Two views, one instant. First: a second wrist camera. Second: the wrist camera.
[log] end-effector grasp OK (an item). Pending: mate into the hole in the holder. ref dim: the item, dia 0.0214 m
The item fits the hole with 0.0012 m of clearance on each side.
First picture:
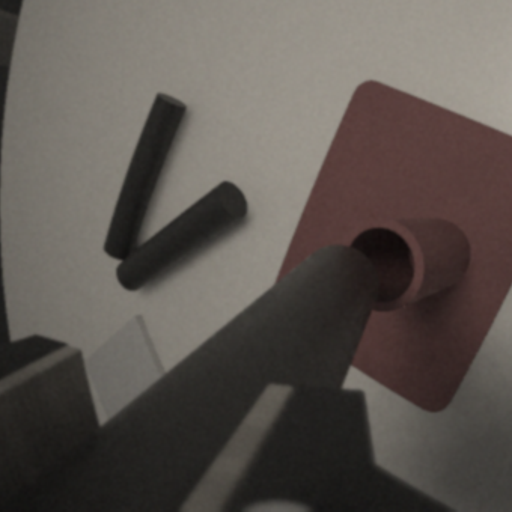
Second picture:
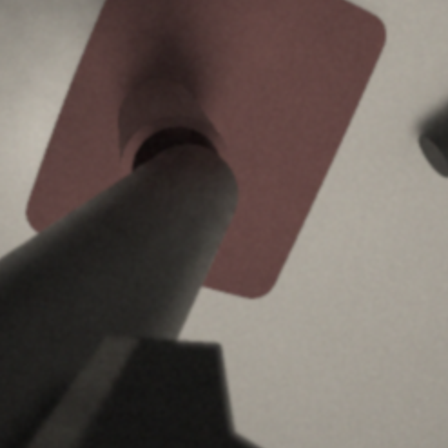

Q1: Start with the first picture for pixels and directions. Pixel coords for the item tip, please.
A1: (339, 283)

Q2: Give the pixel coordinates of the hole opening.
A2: (379, 265)

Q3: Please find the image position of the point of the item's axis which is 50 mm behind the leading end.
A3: (281, 363)

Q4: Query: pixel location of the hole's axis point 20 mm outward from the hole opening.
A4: (347, 271)

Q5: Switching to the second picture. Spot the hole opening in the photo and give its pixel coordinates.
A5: (177, 170)

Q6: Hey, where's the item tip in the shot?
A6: (190, 192)

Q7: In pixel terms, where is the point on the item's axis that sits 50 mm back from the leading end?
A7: (118, 276)

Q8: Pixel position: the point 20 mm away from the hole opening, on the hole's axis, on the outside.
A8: (187, 198)

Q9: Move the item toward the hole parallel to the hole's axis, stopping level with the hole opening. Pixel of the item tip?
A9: (177, 159)

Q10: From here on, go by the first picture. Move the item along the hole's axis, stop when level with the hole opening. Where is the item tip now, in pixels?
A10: (378, 274)

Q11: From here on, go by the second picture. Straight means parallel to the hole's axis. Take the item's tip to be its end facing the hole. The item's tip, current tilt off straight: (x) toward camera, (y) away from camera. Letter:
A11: y

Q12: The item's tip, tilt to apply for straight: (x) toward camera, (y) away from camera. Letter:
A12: x

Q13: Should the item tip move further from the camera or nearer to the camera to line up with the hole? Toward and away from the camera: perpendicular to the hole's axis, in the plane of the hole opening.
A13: Further

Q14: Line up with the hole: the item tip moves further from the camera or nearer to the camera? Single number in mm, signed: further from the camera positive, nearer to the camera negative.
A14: +2.8

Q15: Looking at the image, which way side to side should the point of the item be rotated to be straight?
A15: Left

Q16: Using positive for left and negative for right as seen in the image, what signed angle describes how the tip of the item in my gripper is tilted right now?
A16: -16°
